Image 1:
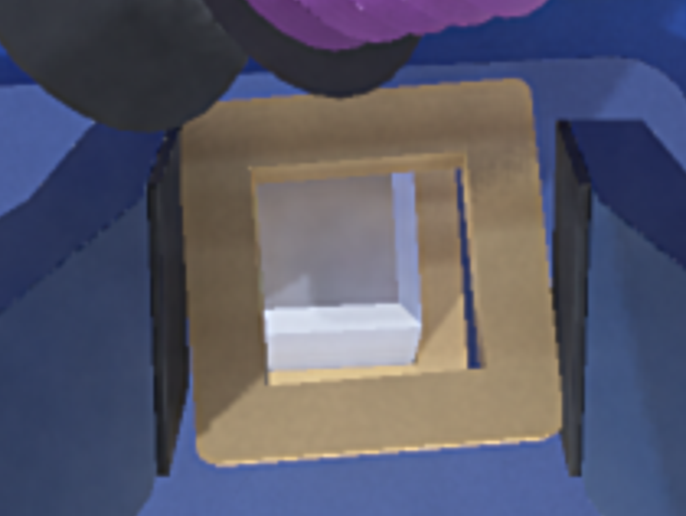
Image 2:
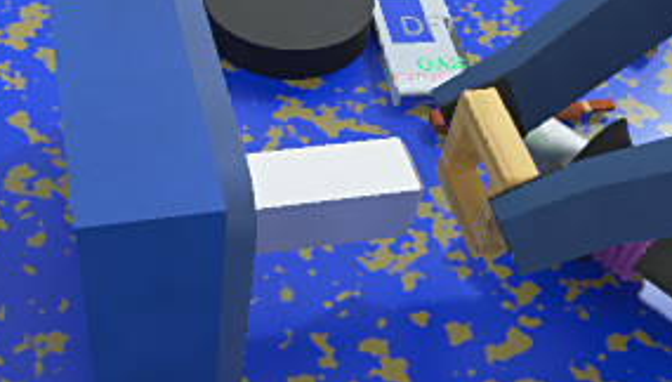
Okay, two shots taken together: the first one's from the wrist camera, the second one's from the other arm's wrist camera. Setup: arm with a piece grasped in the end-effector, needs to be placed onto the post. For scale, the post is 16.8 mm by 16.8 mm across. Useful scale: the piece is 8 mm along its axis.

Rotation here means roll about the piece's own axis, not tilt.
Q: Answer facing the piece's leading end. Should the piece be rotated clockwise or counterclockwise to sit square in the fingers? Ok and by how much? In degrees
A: counterclockwise, 5 degrees

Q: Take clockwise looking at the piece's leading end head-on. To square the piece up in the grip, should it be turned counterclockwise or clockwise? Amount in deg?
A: counterclockwise, 5 degrees

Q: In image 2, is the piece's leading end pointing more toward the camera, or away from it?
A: toward

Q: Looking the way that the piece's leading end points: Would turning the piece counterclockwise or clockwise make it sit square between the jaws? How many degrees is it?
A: clockwise, 5 degrees
